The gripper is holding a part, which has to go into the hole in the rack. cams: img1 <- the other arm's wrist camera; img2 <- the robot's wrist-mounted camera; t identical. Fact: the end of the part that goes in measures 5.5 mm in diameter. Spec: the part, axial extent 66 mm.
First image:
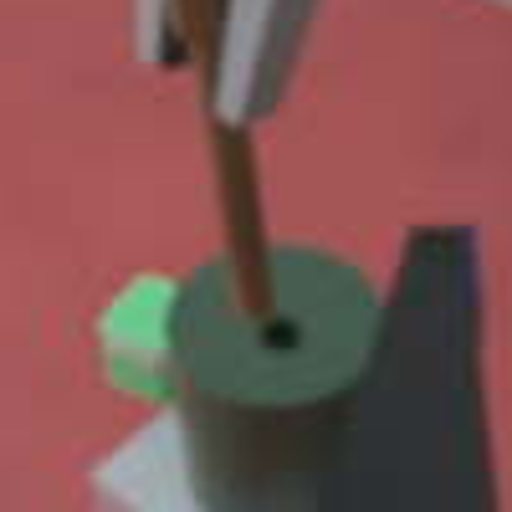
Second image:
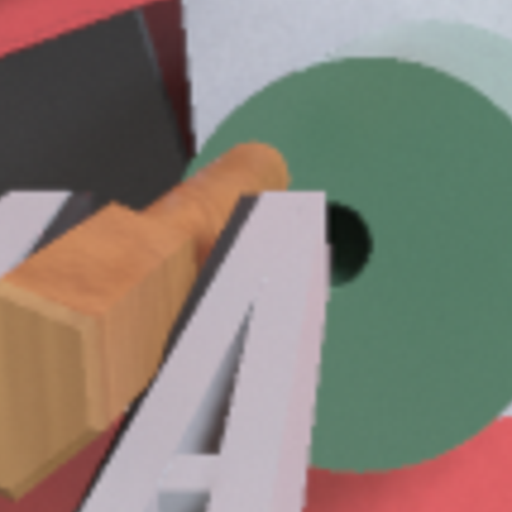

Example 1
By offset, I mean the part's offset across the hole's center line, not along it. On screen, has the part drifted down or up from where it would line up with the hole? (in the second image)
Up

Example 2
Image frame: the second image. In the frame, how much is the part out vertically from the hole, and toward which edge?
7 mm, toward the top edge

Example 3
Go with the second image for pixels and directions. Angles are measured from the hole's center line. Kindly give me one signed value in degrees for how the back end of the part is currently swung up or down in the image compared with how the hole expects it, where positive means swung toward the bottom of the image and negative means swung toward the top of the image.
-2°

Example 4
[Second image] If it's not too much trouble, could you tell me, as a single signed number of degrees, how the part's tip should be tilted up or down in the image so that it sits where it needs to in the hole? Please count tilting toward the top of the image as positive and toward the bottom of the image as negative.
+2°

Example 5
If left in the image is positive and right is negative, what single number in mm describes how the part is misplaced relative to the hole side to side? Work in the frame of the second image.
+3 mm

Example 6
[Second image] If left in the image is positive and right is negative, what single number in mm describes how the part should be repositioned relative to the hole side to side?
-3 mm

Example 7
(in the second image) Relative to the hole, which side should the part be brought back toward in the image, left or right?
Right

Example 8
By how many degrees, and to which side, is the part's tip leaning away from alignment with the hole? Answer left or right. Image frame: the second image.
4 degrees, left
